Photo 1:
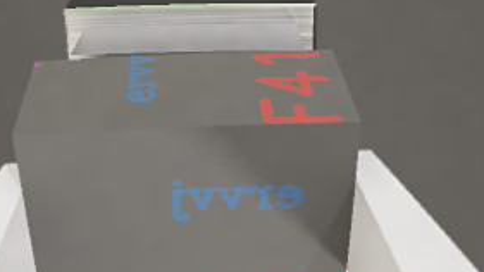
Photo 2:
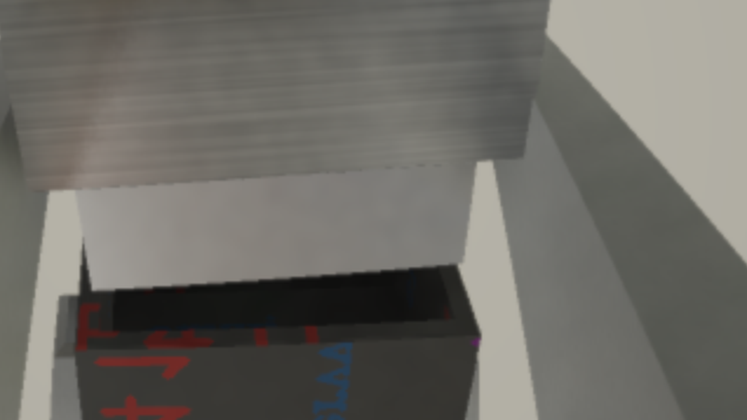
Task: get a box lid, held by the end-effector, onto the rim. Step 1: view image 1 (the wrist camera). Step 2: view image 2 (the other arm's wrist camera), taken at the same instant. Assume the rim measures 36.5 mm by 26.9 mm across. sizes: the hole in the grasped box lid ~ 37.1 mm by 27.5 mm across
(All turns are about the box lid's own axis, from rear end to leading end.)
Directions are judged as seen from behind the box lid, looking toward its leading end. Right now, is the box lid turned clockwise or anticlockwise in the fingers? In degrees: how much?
0°

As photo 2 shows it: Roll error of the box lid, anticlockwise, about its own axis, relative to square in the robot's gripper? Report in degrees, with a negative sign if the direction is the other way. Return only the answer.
0

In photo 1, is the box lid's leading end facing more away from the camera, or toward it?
Away

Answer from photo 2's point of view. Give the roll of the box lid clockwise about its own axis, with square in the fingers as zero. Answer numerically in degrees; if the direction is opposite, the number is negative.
0
